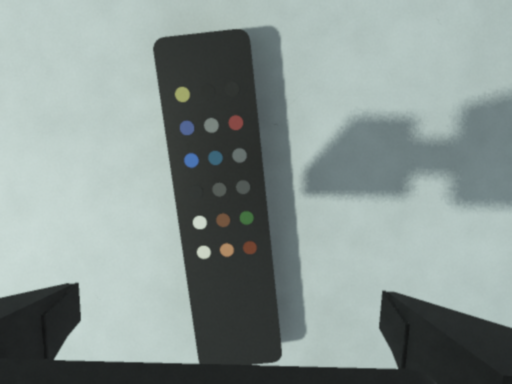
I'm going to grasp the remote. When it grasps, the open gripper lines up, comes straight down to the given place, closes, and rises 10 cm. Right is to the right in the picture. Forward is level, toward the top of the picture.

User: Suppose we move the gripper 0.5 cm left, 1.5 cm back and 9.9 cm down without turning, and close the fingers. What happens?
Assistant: It's held firmly, and lifts cleanly.

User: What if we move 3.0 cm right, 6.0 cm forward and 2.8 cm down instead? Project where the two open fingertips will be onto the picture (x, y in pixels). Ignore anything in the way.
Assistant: [183, 108] and [451, 115]

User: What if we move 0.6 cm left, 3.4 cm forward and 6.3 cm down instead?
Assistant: [119, 168] and [330, 173]

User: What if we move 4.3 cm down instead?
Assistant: [123, 254] and [350, 260]
